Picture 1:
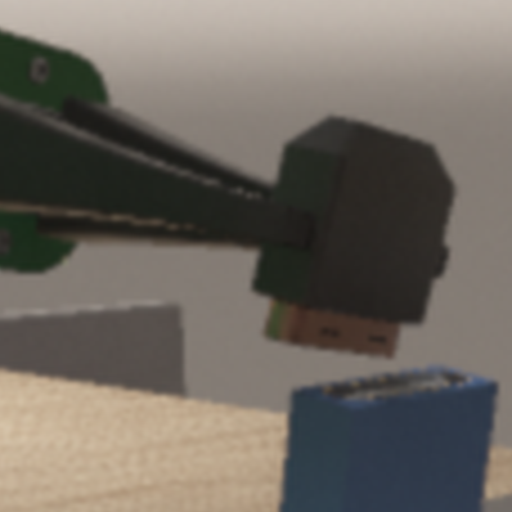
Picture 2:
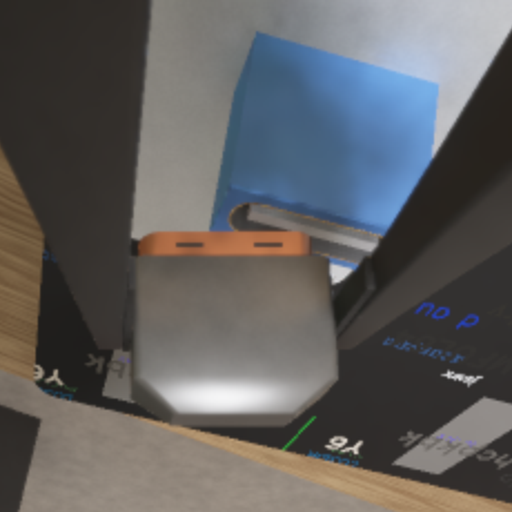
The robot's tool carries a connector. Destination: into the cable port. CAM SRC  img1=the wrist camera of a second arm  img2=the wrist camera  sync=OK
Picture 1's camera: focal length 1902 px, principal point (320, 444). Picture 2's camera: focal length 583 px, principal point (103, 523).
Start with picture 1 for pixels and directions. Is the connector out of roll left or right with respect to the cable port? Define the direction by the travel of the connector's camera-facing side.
right

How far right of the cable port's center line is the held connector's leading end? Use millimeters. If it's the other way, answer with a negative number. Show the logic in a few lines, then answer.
Leading end at (330, 348), cable port at (398, 384)
Gap along the axis ≈ 7.8 mm
Pushed straight in, it lands at (325, 394)
Its miss has a component of 71.5 px left
Scale that way ≈ 6.01 px/mm
Offset = 71.5 / 6.01 = 11.9 mm
Answer: -11.9

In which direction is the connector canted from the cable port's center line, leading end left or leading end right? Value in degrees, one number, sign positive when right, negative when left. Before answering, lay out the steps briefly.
Leading end at (330, 348)
30 mm back along its center line: (374, 166)
If it were straight, that would be at (349, 163)
The difference has a component of 24.0 px right
At about 6.28 px/mm, that's 24.0 / 6.28 = 3.8 mm
Its rear end leans asin(3.8 / 30) = 7° that way, so its leading end points left
Answer: -7

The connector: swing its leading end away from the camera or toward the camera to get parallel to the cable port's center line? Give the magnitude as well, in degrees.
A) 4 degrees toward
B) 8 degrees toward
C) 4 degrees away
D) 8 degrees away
D

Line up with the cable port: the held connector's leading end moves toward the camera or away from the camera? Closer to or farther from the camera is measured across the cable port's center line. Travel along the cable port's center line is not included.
away

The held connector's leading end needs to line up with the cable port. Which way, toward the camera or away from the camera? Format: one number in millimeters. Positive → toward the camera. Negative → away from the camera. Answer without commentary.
-12.9
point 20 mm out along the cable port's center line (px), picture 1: (411, 268)
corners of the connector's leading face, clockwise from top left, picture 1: (253, 334), (363, 349), (401, 360), (293, 346)
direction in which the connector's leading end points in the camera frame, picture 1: [-0.23, 0.97, 0.12]
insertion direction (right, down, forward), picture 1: [-0.10, 0.96, 0.26]
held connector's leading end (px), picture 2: (224, 243)
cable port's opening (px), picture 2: (311, 235)
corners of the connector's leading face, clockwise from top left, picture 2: (140, 230), (316, 230), (302, 256), (138, 256)
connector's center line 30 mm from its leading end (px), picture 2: (230, 389)
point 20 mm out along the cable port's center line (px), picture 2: (299, 323)
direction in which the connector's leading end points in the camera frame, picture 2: [0.00, -0.98, 0.17]
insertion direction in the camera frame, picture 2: [0.19, -0.96, 0.20]
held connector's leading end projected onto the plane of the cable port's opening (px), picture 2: (230, 209)
